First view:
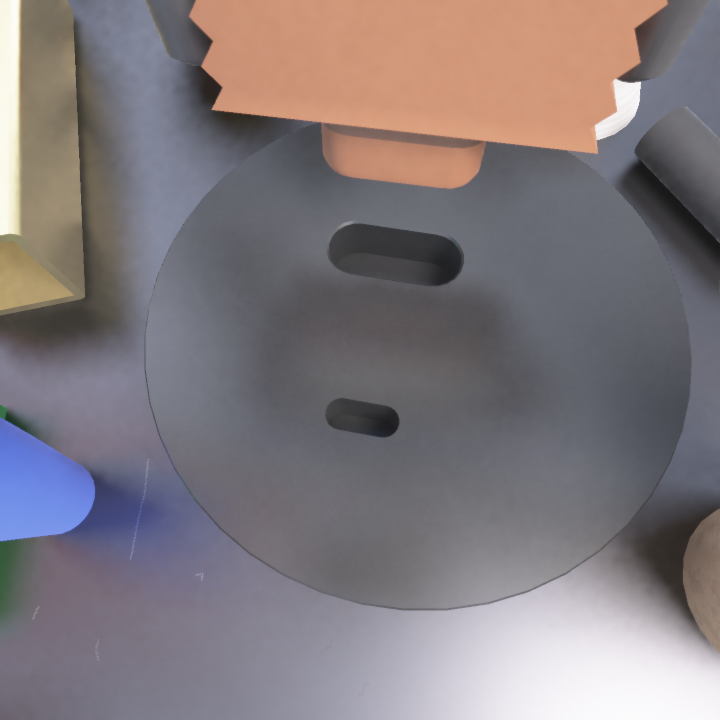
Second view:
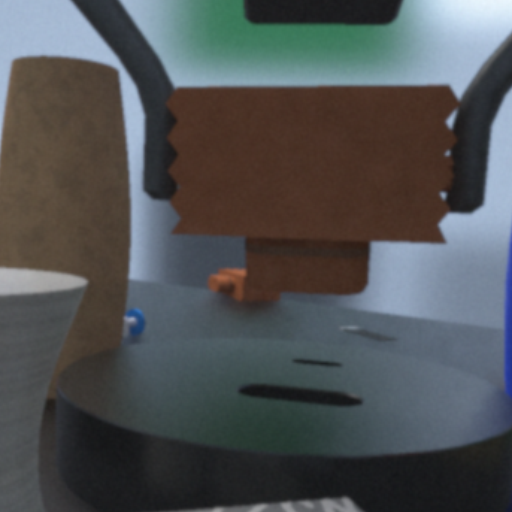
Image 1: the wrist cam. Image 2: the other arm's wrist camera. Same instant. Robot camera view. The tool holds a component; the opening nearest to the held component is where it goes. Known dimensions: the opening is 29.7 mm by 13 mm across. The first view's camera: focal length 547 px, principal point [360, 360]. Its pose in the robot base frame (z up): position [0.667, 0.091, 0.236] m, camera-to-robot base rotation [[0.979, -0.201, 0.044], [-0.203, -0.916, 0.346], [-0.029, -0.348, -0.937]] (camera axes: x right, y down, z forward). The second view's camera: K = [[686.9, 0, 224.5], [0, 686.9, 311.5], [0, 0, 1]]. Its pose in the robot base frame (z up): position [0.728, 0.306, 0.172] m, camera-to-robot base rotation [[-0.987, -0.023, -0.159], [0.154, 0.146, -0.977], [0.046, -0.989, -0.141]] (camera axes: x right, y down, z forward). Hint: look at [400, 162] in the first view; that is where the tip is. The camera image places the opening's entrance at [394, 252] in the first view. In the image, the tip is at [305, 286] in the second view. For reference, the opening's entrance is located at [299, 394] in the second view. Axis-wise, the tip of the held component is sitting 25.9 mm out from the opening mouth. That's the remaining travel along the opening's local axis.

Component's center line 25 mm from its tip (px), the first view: [414, 14]
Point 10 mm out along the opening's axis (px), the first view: [396, 226]
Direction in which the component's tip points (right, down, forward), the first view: [-0.01, 0.51, 0.86]
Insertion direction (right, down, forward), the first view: [0.03, 0.35, 0.94]
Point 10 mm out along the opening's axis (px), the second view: [302, 353]
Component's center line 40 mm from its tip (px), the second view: [311, 103]
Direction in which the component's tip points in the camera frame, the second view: [0.01, 0.95, 0.31]
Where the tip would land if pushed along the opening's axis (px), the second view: [298, 397]
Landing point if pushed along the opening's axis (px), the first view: [395, 242]
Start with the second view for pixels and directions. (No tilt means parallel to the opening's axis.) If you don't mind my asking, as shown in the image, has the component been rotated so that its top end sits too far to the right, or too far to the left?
Its top end sits 2° too far to the left.
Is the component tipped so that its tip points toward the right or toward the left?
Its tip points toward the right.
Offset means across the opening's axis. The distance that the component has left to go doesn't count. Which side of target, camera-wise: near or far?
Near.
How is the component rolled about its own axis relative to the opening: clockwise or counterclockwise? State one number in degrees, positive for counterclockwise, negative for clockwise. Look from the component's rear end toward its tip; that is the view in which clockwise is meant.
2
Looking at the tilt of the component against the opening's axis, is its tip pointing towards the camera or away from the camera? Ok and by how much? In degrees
Away, 10 deg
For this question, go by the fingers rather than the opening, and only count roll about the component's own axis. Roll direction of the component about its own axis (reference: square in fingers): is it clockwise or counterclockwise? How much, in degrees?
Clockwise, 4 deg
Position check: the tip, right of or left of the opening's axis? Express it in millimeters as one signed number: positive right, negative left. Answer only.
-0.1
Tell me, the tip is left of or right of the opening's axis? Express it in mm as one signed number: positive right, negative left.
-0.1
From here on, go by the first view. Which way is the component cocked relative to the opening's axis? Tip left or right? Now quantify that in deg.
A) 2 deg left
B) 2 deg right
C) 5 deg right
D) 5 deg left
A
